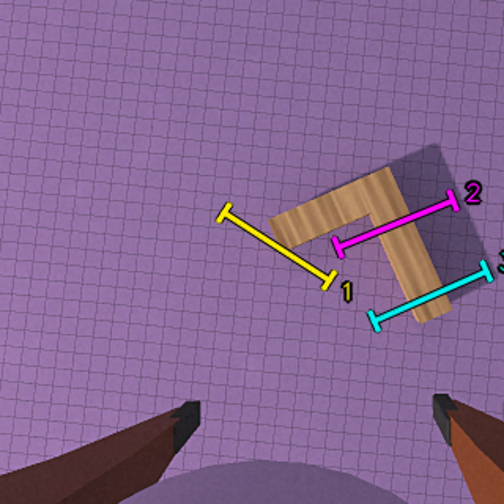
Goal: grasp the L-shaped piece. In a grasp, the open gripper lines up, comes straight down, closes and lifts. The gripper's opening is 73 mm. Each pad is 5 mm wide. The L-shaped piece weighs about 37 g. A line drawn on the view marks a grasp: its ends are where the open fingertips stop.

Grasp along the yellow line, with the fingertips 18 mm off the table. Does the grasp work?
No.
